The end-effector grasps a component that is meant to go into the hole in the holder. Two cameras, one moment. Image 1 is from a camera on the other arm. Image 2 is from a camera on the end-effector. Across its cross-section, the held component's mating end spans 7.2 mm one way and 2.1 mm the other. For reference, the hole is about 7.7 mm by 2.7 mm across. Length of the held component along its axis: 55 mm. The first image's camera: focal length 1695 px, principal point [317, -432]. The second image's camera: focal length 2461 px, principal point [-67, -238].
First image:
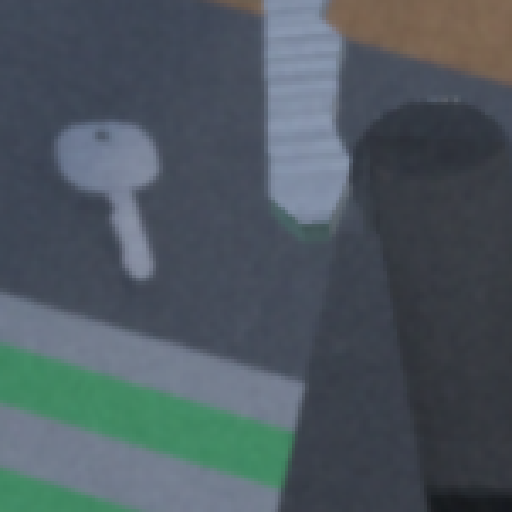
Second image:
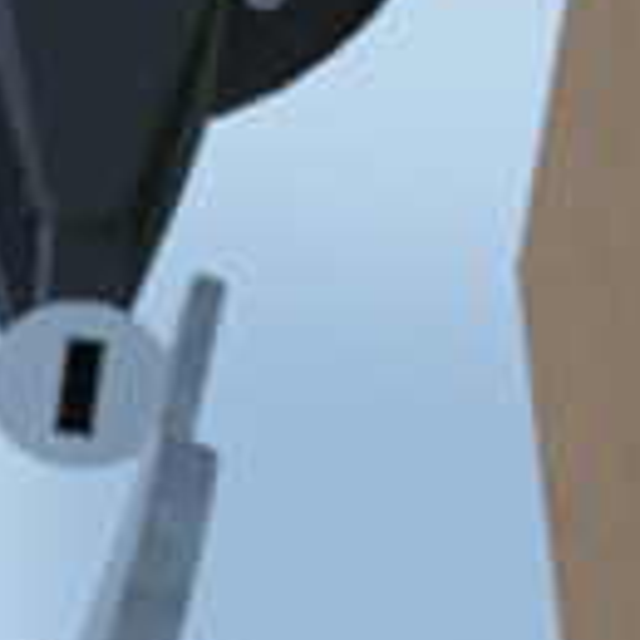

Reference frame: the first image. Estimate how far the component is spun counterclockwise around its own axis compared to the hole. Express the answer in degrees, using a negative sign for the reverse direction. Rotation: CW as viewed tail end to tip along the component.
-10

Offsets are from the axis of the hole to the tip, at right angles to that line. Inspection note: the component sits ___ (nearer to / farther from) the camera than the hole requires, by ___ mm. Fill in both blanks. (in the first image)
Farther from, 5.4 mm

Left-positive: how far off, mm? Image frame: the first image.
9.7 mm

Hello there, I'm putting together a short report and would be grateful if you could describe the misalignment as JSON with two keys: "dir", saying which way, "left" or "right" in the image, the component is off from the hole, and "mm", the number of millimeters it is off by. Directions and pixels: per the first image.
{"dir": "left", "mm": 9.7}

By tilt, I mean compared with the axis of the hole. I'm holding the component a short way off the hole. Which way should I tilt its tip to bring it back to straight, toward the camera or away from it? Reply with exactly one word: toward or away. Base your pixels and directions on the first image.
toward

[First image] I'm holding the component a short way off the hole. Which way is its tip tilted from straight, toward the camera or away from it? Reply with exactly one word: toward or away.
away
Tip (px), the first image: [316, 232]
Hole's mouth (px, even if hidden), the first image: [432, 170]
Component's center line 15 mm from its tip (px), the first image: [309, 94]
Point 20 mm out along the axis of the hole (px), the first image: [408, 25]
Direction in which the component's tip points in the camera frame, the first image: [0.04, 0.46, -0.89]
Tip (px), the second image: [200, 299]
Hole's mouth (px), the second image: [79, 386]
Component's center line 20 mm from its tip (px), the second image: [161, 465]
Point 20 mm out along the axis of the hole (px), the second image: [75, 572]
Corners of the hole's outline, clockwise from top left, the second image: [67, 335], [106, 340], [92, 437], [53, 432]
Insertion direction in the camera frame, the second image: [0.07, -0.32, 0.94]
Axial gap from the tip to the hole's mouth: 0.0010 m
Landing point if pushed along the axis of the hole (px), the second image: [200, 291]
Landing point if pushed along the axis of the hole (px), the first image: [317, 240]
